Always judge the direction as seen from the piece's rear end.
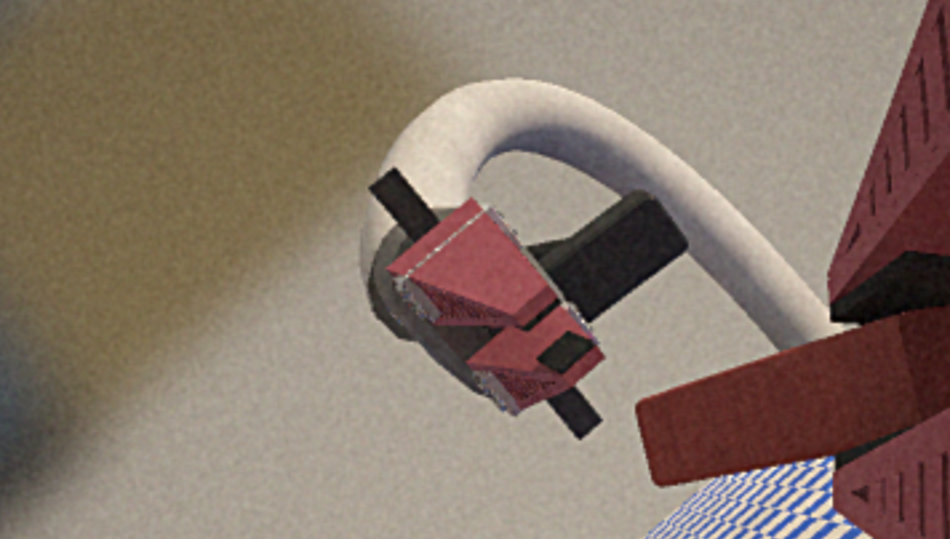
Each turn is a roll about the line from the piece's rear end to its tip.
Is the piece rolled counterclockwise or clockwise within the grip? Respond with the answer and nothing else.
counterclockwise

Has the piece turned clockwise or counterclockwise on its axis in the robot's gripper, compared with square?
counterclockwise
